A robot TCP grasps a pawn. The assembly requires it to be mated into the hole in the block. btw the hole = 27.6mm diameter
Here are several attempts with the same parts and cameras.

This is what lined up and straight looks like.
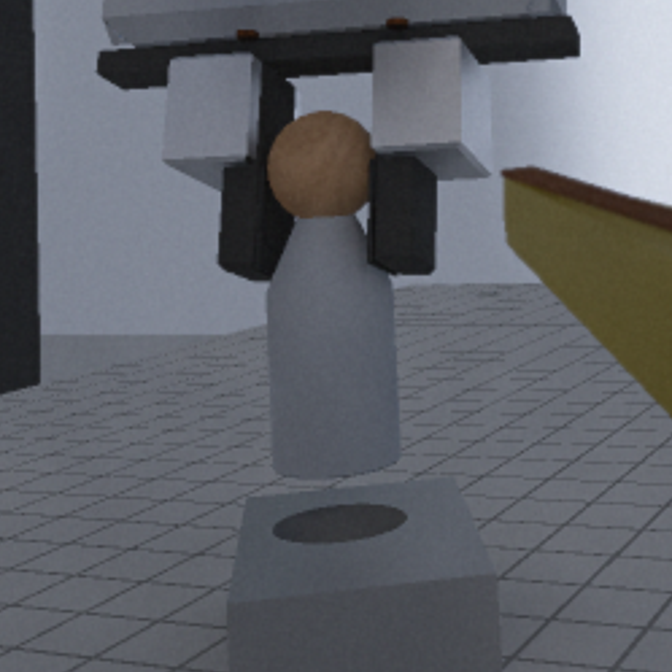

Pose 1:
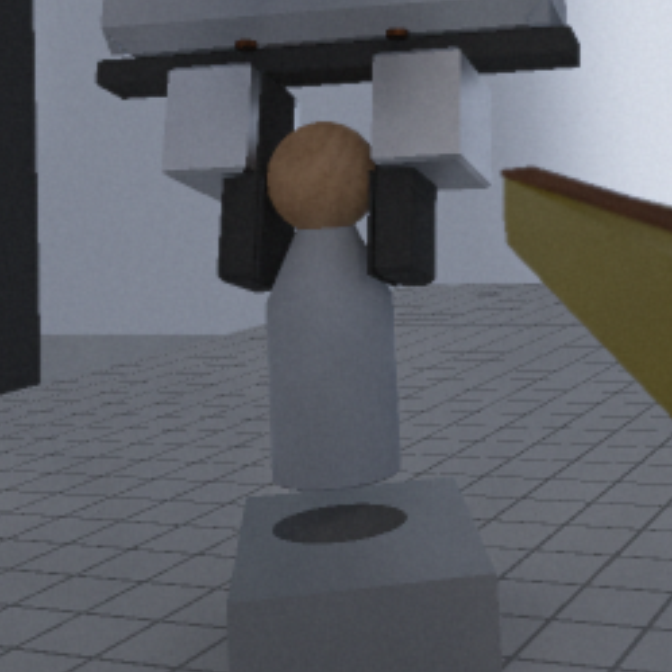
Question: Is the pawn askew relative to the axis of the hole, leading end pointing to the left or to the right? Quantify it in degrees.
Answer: Right, 0.1°
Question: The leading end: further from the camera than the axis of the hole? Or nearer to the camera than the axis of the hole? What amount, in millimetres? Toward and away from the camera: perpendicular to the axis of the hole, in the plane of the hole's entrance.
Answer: 0 mm

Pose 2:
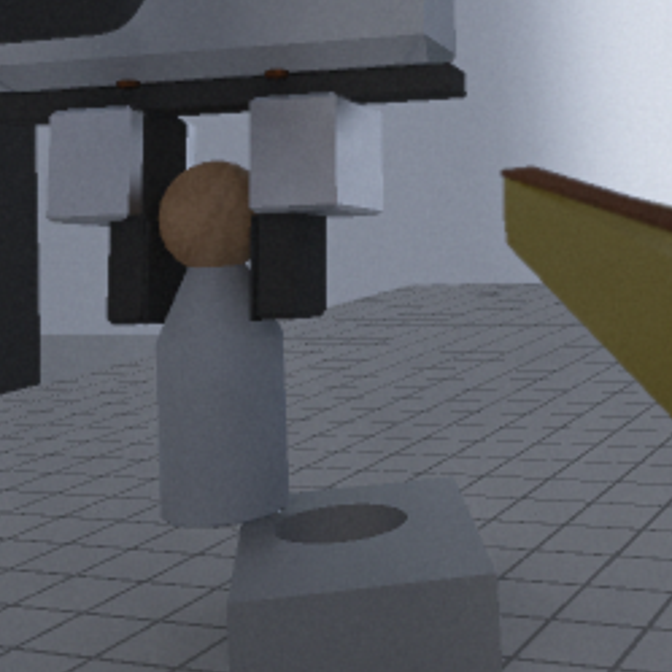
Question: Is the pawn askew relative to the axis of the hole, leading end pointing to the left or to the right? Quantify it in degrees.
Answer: 0.0°
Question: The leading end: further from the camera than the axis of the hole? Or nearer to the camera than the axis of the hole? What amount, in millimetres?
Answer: Further, 9 mm

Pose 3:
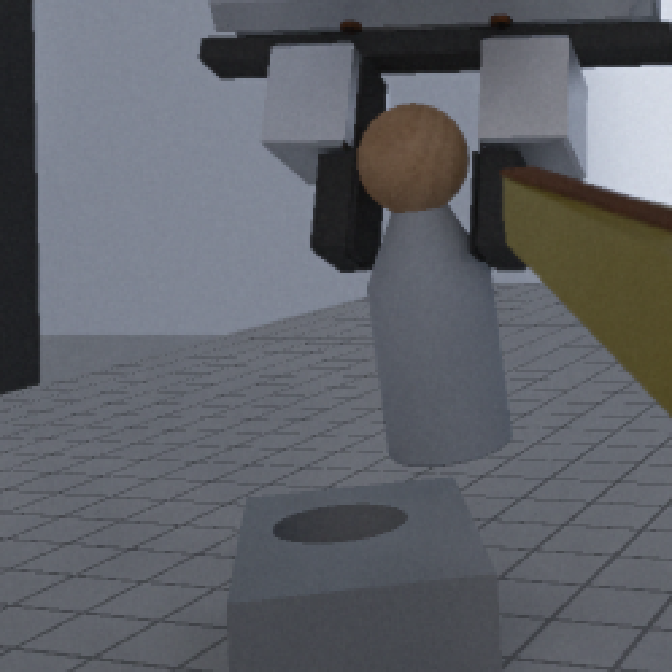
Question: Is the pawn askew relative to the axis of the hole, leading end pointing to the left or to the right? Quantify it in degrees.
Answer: Right, 4.6°
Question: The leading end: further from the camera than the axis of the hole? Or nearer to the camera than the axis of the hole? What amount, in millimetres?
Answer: Further, 3 mm

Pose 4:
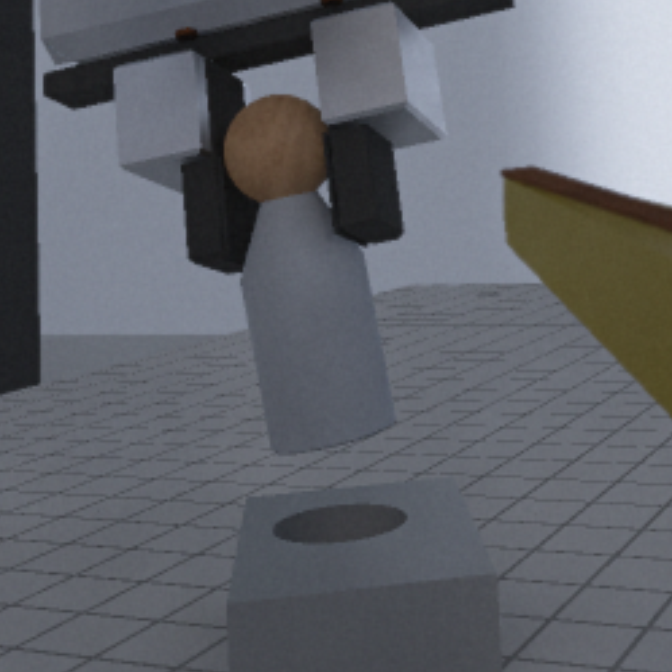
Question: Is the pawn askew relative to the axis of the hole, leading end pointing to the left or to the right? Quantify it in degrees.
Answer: Right, 8.4°
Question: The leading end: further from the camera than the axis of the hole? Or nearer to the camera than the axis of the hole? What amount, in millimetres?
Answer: Further, 3 mm

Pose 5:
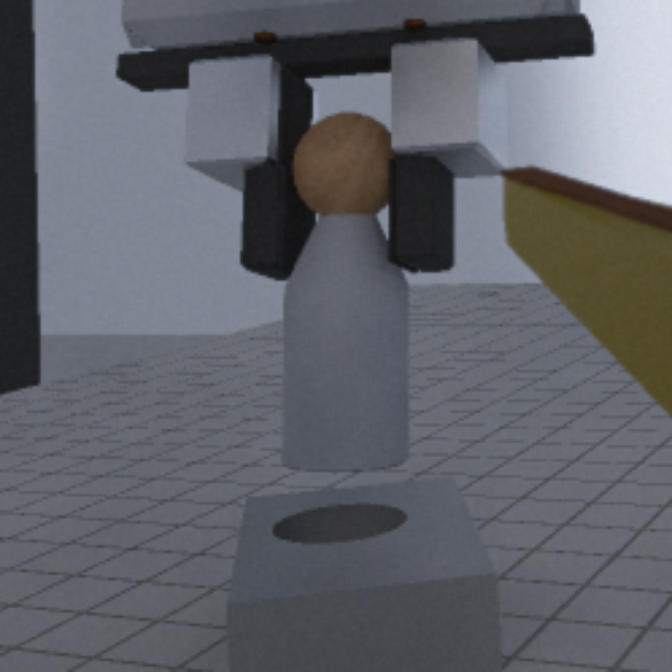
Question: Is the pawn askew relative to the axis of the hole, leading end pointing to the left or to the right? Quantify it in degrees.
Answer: Left, 3.2°
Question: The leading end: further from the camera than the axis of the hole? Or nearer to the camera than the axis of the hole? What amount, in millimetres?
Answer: Further, 2 mm

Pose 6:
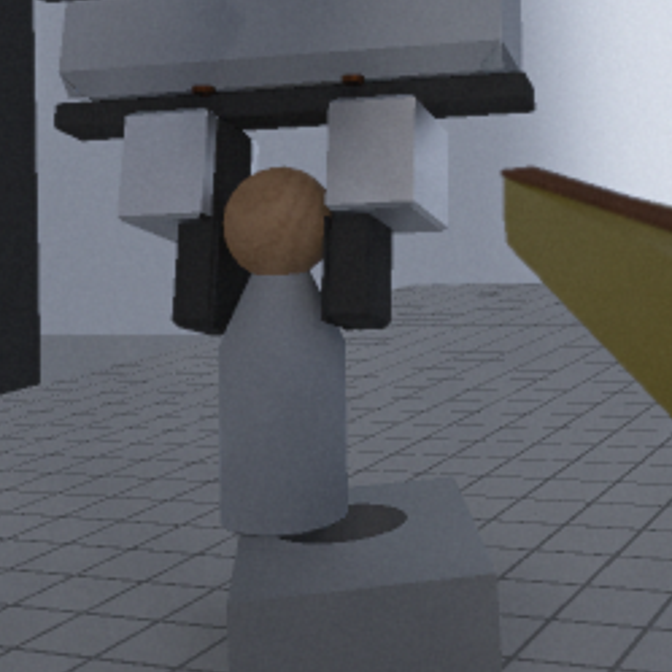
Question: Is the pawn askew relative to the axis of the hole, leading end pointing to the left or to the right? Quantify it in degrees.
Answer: Left, 1.5°
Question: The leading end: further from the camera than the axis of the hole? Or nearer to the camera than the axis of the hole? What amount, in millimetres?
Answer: Further, 6 mm

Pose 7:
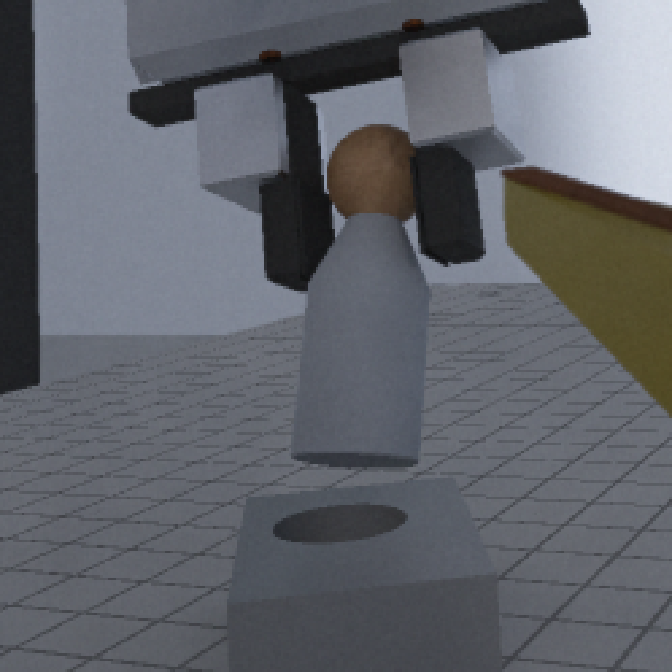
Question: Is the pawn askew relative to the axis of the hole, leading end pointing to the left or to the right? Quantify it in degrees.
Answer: Left, 7.9°
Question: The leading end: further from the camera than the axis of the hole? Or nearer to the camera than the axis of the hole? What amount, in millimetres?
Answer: Nearer, 3 mm
